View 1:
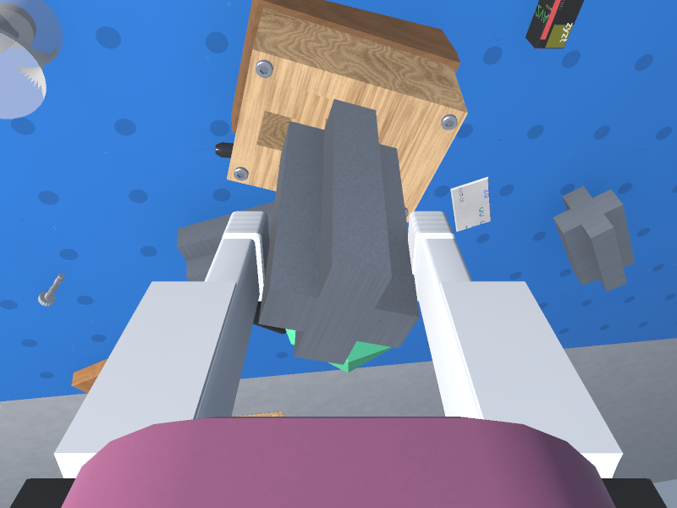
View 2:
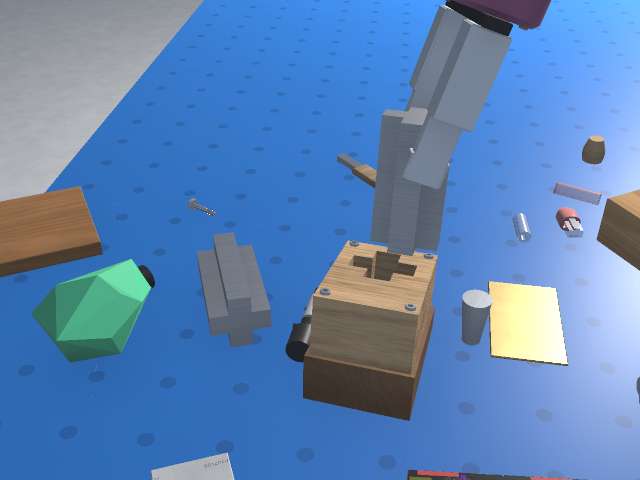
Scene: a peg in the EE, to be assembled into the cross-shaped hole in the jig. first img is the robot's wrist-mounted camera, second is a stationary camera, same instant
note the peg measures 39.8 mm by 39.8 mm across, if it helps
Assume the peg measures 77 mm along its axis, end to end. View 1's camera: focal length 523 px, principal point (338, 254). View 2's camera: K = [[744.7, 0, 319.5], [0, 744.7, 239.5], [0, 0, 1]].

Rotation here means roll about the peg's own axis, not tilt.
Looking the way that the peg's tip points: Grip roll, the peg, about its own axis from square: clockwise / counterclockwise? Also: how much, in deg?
Clockwise, 17°

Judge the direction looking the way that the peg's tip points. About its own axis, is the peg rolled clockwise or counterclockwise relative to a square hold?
Clockwise

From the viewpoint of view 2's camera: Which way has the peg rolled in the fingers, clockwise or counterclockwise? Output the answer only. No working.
Clockwise

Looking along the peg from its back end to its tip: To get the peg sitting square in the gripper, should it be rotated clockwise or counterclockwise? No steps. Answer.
Counterclockwise
